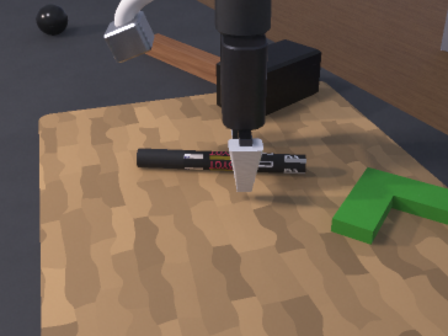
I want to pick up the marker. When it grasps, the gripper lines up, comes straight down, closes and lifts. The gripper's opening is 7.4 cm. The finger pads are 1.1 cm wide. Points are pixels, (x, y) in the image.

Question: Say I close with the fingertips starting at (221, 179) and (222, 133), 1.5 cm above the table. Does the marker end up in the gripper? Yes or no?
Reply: No
